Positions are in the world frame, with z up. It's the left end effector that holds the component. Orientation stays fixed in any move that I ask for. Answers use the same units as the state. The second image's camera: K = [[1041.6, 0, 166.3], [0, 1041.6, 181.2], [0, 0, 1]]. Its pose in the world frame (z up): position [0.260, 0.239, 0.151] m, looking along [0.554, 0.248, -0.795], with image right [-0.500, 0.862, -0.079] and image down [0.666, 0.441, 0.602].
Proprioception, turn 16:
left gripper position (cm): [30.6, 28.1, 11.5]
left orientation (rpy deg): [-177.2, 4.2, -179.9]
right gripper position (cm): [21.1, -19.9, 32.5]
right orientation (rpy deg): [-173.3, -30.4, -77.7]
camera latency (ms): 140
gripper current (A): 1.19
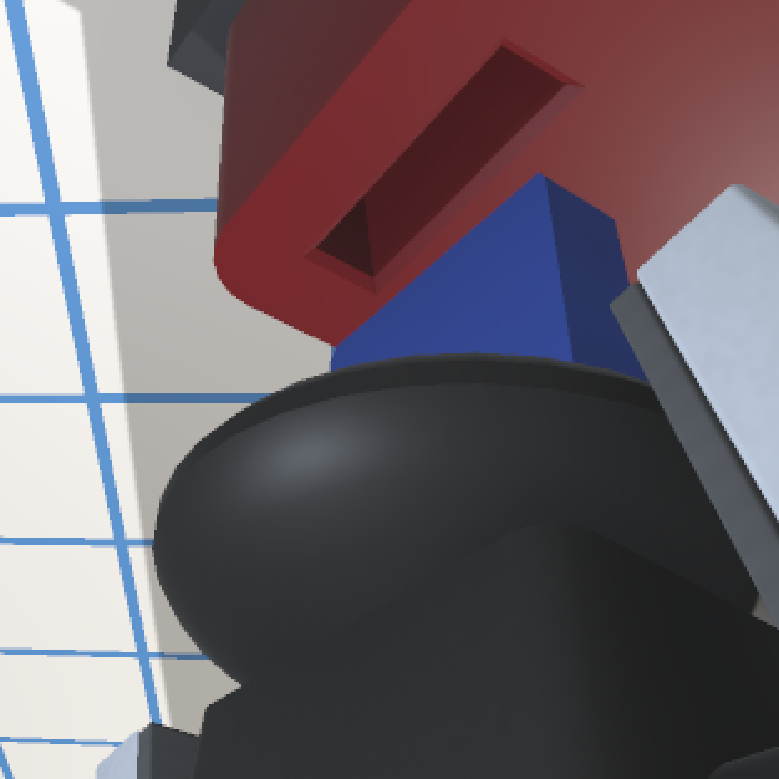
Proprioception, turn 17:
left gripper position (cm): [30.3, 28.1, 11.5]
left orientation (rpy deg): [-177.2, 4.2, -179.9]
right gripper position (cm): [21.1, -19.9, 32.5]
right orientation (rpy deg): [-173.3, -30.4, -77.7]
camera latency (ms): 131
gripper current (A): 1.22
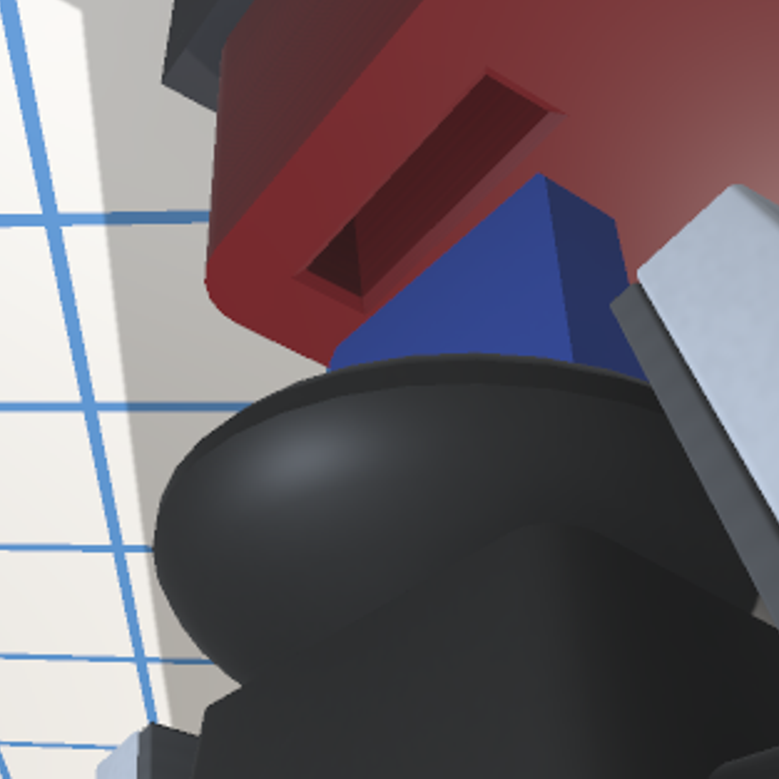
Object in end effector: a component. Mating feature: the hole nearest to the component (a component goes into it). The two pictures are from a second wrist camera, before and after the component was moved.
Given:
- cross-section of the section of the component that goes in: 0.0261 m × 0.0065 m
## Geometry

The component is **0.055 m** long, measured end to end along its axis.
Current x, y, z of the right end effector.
[21.1, -19.9, 32.5]
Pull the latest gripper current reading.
1.22 A
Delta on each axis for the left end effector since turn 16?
[-0.3, 0.0, 0.0]
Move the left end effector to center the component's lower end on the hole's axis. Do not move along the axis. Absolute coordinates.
[30.5, 28.0, 11.5]
